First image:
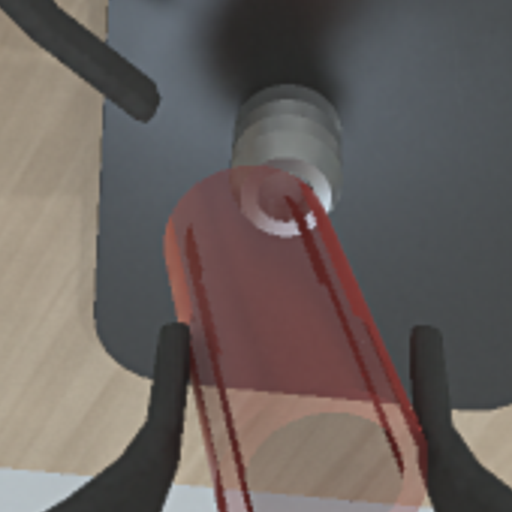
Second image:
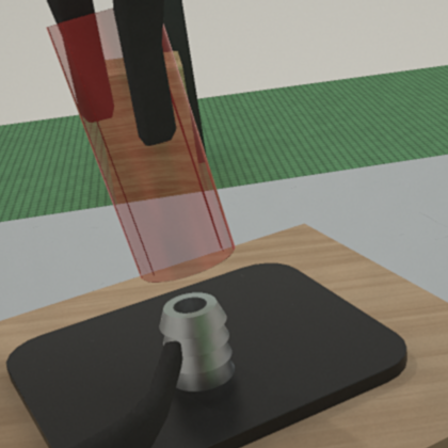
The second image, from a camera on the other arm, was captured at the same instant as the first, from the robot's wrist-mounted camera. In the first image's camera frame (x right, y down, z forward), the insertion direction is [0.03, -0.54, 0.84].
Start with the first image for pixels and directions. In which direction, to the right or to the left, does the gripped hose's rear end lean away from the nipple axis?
Right

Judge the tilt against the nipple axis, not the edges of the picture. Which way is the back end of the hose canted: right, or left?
It's canted right.

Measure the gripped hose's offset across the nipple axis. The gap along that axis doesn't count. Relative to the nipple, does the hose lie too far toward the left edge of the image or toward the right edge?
It lies too far toward the left edge.

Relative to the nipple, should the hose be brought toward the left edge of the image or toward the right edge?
It should be brought toward the right edge.

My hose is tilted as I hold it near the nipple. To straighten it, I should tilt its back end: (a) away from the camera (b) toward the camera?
a

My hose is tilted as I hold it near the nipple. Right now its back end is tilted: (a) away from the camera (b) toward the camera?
b
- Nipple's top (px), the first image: (285, 197)
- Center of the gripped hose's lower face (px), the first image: (247, 241)
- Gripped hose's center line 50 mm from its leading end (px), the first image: (317, 459)
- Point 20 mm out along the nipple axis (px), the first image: (283, 275)
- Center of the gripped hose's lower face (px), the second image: (188, 261)
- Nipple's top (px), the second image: (190, 305)
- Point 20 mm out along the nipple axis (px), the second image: (175, 226)
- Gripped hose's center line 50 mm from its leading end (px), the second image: (107, 31)
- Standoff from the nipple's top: 13.1 mm
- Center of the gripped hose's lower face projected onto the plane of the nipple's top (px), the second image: (197, 313)
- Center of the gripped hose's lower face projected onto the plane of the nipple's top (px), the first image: (250, 191)

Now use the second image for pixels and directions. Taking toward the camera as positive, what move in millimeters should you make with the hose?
-4.7 mm

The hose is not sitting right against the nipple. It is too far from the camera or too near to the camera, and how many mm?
Too near to the camera, by 4.7 mm.
